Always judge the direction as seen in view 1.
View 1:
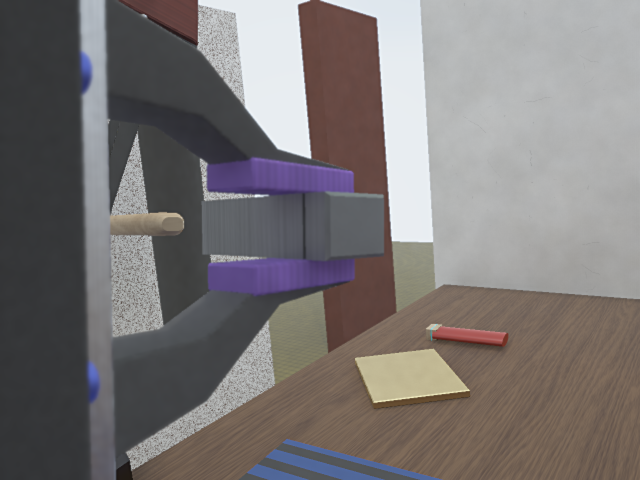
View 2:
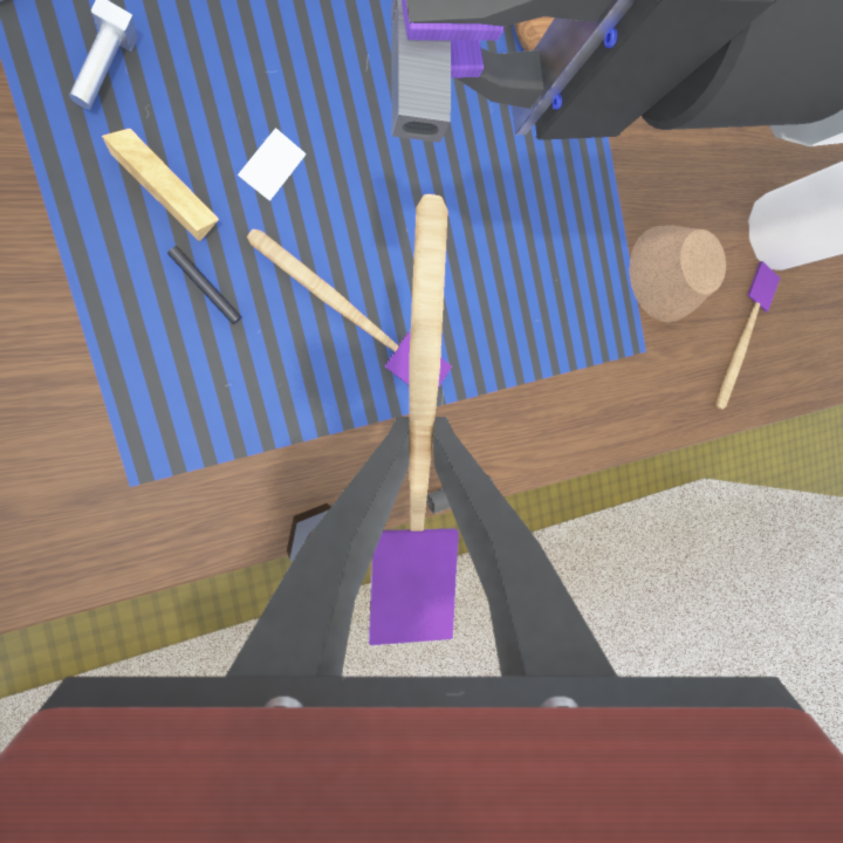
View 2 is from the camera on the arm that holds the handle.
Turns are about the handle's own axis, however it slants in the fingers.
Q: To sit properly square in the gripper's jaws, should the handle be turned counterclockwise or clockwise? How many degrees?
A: 13° clockwise
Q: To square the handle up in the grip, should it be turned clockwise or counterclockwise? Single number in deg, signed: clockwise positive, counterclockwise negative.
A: 13
